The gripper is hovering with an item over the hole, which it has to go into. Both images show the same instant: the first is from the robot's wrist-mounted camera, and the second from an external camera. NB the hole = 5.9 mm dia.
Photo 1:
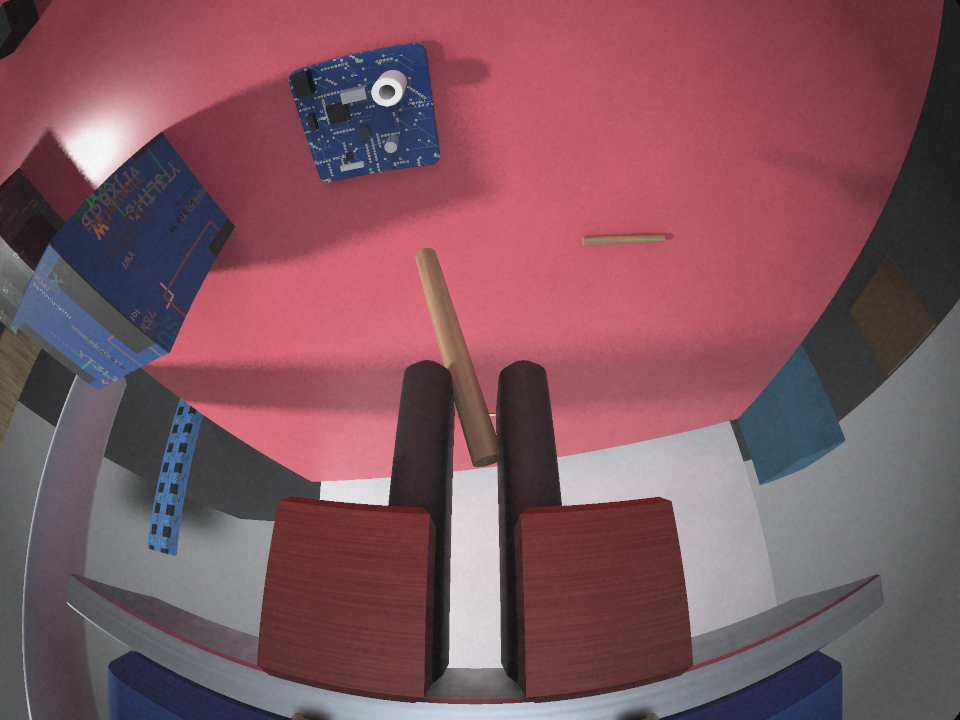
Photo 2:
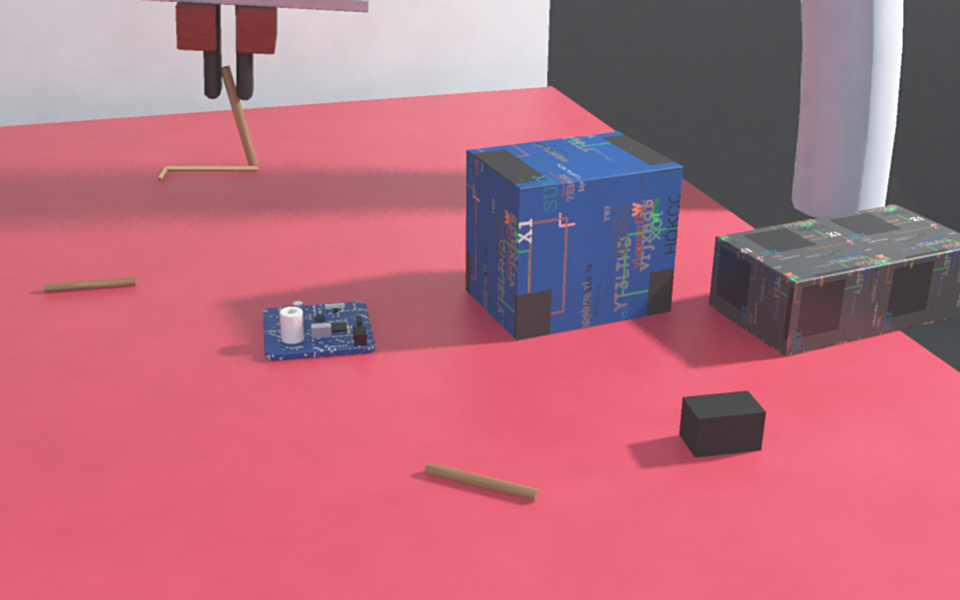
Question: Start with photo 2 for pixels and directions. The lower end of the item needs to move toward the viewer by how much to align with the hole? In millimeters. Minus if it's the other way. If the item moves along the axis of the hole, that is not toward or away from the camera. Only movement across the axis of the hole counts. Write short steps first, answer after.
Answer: Photo 2: leading end at (253, 164), hole at (290, 311)
Photo 1: leading end at (425, 256), hole at (387, 92)
Let g be the gap along the axis, d the offset away from photo 2's camera, and s the offset to the right in photo 2
s ≈ -13.5 mm
In photo 2 it looks 75.1 mm out along the axis: 0.91 g + 0.42 d + 0.01 s = 75.1
In photo 1 it looks 29.6 mm out along the axis: 0.27 g + 0.77 d + 0.58 s = 29.6
Solving: g = 71.9 mm, d = 23.4 mm
Final answer: +23.4
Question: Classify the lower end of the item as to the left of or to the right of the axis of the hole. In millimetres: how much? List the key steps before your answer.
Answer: Leading end at (253, 164), hole at (290, 311)
Gap along the axis ≈ 72.3 mm
Pushed straight in, it lands at (263, 294)
Its miss has a component of 26.2 px to the left
Scale that way ≈ 1.95 px/mm
Offset = 26.2 / 1.95 = 13.4 mm
Final answer: left, 13.4 mm
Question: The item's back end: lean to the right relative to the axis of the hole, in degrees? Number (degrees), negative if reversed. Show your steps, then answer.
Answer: Leading end at (253, 164)
50 mm back along its center line: (224, 67)
If it were straight, that would be at (245, 65)
The difference has a component of 21.1 px to the left
At about 2.1 px/mm, that's 21.1 / 2.1 = 10.0 mm
Its back end leans asin(10.0 / 50) = 12° that way, so its leading end points to the right
Final answer: -12
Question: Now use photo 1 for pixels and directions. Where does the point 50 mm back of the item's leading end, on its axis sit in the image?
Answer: (487, 459)
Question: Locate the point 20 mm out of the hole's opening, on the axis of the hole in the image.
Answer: (379, 107)
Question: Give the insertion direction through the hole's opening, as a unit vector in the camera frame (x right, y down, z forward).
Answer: [-0.07, -0.82, 0.57]
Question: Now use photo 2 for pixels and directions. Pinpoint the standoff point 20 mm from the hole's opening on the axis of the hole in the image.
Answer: (288, 275)
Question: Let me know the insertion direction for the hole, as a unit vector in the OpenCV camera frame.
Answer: [-0.01, 0.91, 0.42]
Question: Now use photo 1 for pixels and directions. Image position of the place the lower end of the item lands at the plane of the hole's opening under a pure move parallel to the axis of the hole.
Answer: (432, 141)
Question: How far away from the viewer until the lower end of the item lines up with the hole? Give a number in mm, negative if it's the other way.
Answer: -16.4
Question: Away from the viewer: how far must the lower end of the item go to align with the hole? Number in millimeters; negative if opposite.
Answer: -16.4
